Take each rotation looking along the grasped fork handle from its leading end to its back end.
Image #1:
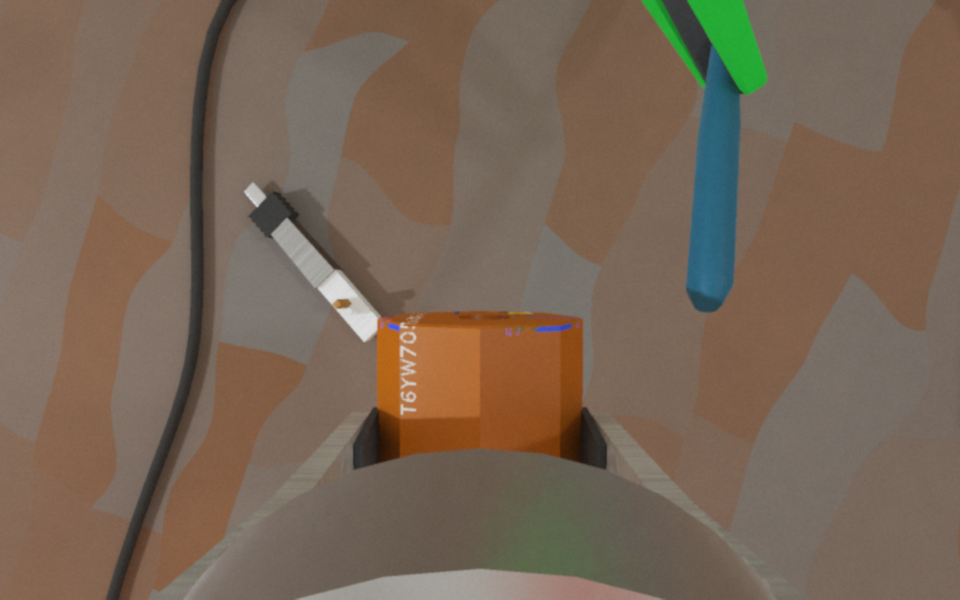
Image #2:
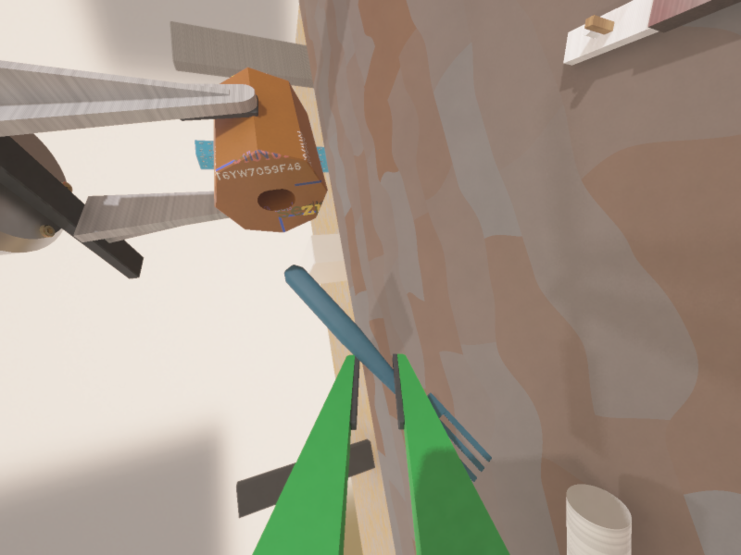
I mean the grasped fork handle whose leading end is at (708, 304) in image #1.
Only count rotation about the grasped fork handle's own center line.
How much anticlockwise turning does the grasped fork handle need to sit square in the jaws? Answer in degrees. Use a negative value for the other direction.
-9.8
